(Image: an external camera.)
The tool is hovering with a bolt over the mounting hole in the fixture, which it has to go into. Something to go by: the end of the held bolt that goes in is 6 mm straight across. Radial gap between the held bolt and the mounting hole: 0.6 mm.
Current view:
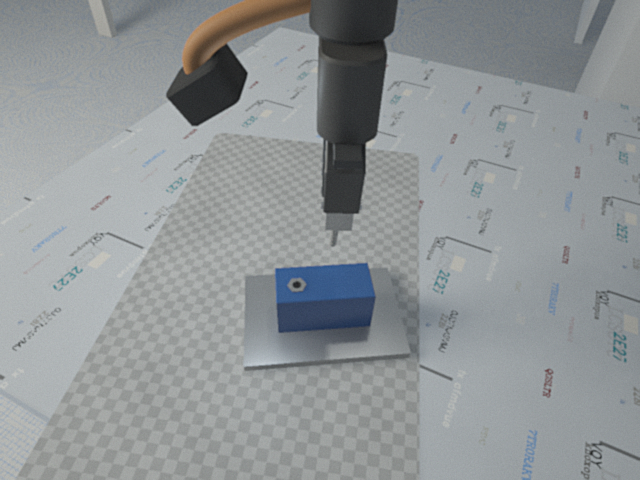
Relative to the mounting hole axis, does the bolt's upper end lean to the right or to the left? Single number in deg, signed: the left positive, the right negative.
-4
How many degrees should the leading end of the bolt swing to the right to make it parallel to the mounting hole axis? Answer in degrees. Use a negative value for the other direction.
4
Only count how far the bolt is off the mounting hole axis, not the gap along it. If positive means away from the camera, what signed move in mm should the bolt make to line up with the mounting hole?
-15.2 mm
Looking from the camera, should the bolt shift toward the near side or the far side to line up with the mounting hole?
Near side
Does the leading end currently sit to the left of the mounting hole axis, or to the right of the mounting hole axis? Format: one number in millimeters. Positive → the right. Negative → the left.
26.5
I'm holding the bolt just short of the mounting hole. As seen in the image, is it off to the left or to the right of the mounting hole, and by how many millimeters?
To the right, 26.5 mm
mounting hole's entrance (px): (296, 284)
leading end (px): (332, 244)
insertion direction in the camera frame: [-0.03, 0.71, 0.70]
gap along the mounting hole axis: 30.7 mm
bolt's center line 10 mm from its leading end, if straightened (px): (333, 234)
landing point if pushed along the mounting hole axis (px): (330, 270)
